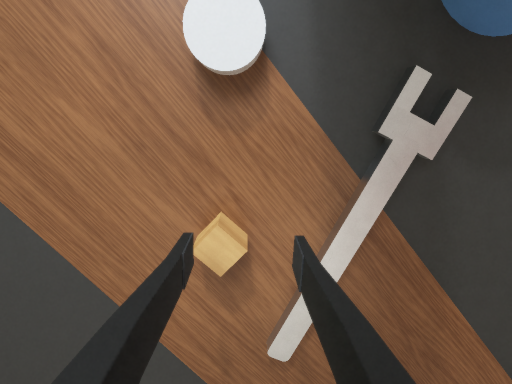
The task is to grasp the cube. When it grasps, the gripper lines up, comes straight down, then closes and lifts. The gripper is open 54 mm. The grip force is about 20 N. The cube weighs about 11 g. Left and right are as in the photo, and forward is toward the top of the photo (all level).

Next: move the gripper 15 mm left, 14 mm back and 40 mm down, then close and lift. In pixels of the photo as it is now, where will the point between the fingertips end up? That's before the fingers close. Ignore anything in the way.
[223, 242]

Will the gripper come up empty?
No

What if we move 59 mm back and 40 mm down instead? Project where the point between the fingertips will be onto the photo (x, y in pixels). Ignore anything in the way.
[245, 298]

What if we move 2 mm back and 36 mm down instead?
[244, 229]

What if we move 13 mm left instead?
[220, 250]

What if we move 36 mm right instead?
[309, 249]
